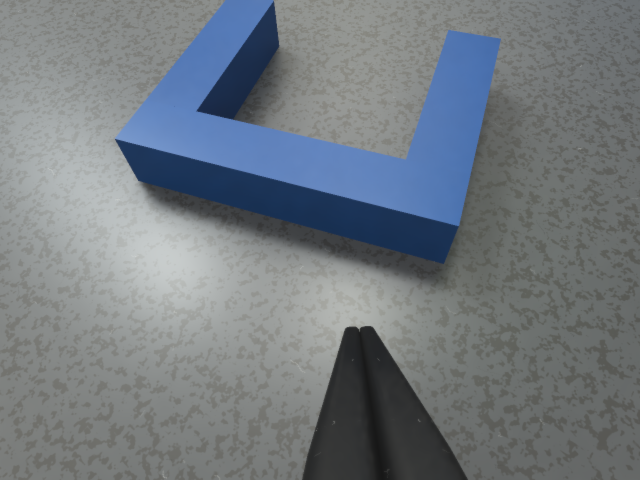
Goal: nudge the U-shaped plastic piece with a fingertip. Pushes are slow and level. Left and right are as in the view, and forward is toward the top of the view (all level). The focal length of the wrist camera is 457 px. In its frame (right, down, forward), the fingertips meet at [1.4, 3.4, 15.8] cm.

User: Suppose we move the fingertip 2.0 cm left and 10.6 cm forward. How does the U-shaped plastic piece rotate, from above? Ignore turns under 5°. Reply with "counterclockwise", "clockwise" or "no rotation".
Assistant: no rotation
